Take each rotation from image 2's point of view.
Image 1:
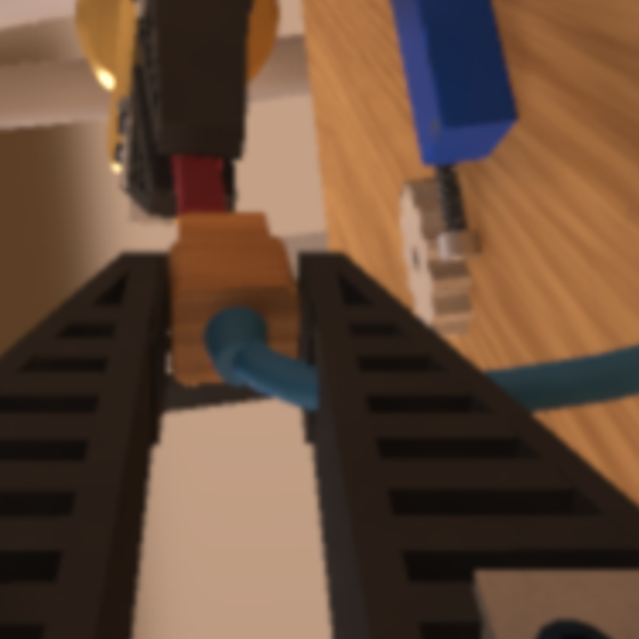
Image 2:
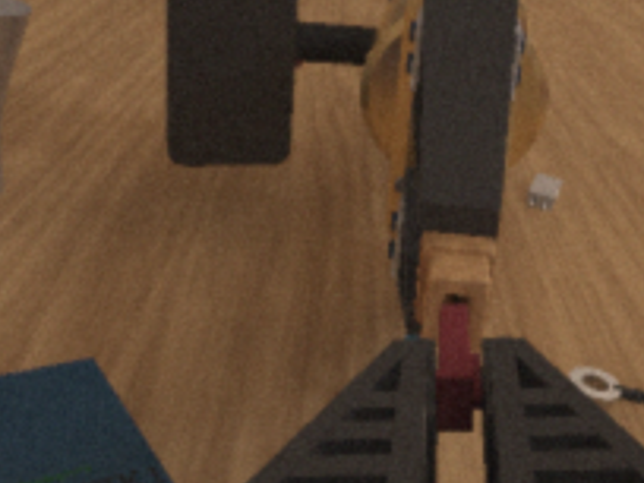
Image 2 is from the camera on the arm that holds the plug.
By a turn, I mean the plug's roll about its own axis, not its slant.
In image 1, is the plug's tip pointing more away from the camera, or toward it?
Toward
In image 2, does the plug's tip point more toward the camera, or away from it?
Away
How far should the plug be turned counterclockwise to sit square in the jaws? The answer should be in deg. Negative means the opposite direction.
0
